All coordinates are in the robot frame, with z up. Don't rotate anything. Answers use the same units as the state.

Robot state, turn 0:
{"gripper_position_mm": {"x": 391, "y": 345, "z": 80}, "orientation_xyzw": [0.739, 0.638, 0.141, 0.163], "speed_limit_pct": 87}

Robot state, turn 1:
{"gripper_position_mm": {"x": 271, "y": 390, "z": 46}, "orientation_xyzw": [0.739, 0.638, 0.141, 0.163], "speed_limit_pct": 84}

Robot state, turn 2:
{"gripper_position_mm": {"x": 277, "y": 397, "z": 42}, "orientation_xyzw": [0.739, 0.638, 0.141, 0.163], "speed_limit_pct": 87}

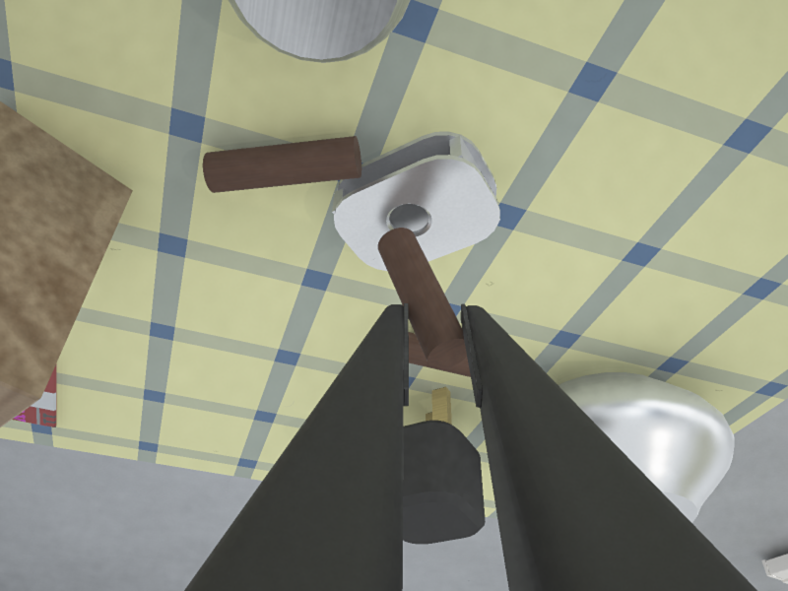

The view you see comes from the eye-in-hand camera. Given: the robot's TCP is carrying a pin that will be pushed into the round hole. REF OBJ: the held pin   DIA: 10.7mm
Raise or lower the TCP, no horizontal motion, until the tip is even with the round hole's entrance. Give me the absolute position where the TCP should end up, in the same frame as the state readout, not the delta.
{"x": 277, "y": 397, "z": 37}

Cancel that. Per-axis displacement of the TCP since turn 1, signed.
{"x": 6, "y": 7, "z": -4}

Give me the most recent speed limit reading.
87%

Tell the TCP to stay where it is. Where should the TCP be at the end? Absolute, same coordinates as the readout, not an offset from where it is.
{"x": 277, "y": 397, "z": 42}
